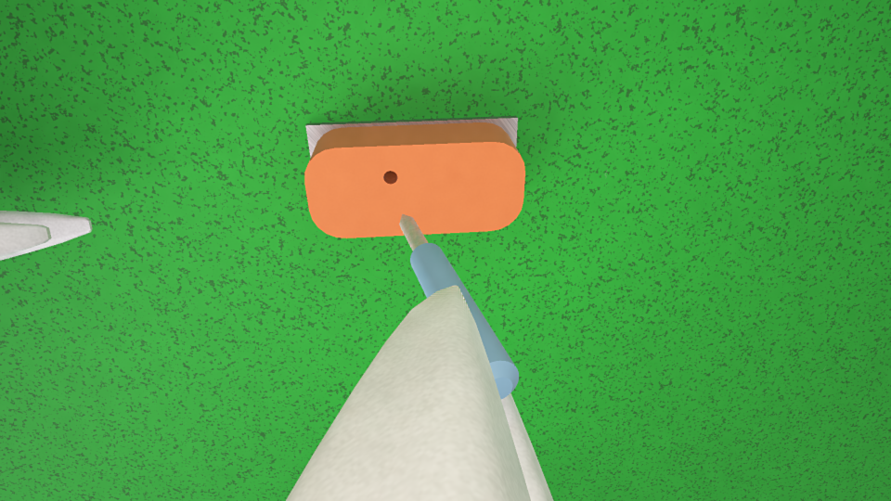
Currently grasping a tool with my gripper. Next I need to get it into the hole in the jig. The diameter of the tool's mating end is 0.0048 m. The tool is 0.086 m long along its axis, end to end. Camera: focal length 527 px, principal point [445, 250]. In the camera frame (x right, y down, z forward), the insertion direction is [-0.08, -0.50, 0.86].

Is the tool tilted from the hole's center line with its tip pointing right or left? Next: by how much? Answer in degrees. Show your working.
Tip at [402, 215]
50 mm back along its center line: [444, 290]
If it were straight, that would be at [404, 309]
The difference has a component of 39.8 px right
At about 4.29 px/mm, that's 39.8 / 4.29 = 9.3 mm
Its tail end leans asin(9.3 / 50) = 11° that way, so its tip points left
Answer: Left, 11°

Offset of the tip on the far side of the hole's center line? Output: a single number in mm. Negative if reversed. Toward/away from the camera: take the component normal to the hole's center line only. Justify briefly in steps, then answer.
Tip at [402, 215], hole at [390, 177]
Gap along the axis ≈ 30.7 mm
Pushed straight in, it lands at [402, 178]
Its miss has a component of 0.5 px farther from the camera
Scale that way ≈ 2.56 px/mm
Offset = 0.5 / 2.56 = 0.2 mm
Answer: 0.2

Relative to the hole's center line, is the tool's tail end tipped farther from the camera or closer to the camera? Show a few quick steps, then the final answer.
Tip at [402, 215]
50 mm back along its center line: [444, 290]
If it were straight, that would be at [404, 309]
The difference has a component of 15.9 px closer to the camera
At about 3.53 px/mm, that's 15.9 / 3.53 = 4.5 mm
Its tail end leans asin(4.5 / 50) = 5° that way, so its tip points farther from the camera
Answer: Closer

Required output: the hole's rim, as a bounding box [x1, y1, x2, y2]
[383, 170, 397, 184]

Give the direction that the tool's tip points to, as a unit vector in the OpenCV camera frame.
[-0.27, -0.41, 0.87]

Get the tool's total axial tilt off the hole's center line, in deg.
12°
